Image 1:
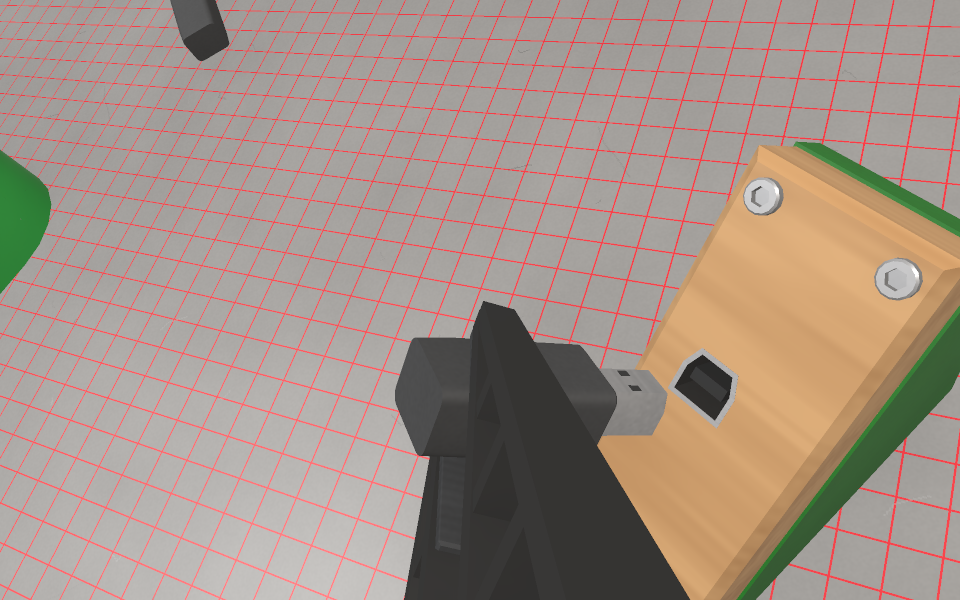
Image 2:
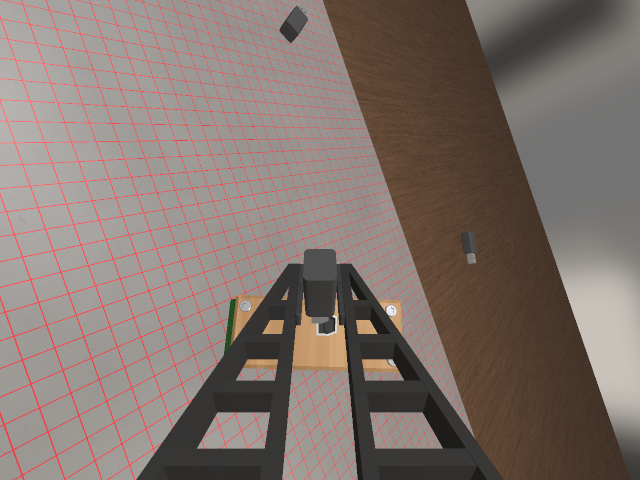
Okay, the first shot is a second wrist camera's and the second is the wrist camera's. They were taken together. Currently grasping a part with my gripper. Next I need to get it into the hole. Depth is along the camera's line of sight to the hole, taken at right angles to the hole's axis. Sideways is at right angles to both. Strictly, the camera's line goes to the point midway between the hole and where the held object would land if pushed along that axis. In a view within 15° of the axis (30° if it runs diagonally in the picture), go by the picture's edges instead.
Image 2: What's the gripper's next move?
Swing the part's rear end 21° down in the image, pivoting on its leading end. Move the part 3.4 mm right and 3.3 mm down in the image. Then push it straight in.

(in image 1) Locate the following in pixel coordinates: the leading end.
[649, 400]

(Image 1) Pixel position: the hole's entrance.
[705, 385]

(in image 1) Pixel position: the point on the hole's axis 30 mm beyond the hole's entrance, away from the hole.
[591, 426]

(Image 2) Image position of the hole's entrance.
[326, 324]

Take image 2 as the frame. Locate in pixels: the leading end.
[320, 315]

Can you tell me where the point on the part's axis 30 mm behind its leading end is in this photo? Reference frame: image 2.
[320, 278]

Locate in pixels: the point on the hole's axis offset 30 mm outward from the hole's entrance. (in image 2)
[330, 319]

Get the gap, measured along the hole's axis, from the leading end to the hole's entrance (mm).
9.0 mm

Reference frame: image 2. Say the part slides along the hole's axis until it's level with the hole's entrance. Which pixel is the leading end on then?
[319, 316]

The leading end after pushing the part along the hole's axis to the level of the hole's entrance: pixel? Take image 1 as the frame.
[680, 389]

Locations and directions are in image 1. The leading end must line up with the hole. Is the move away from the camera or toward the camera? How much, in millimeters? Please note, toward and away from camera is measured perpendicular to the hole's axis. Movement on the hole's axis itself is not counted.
toward, 4.7 mm

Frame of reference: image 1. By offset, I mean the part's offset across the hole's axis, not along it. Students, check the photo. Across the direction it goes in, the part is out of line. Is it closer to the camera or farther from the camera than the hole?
Farther

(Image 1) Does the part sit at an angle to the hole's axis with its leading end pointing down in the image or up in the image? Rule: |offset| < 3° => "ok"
down
